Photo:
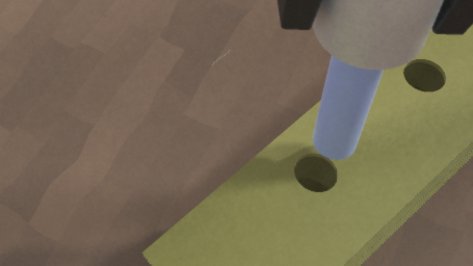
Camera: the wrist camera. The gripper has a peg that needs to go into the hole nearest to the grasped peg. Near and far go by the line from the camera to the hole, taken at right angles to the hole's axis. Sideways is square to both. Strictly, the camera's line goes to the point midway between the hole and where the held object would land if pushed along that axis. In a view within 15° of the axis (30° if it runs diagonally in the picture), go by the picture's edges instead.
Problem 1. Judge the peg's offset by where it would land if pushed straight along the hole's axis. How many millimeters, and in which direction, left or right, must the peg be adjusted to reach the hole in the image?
2.2 mm, left

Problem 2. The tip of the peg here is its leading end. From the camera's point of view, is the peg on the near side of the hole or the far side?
The far side.

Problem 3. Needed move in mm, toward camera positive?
5.4 mm

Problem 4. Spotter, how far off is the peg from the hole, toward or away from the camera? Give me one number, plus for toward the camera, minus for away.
-5.4 mm
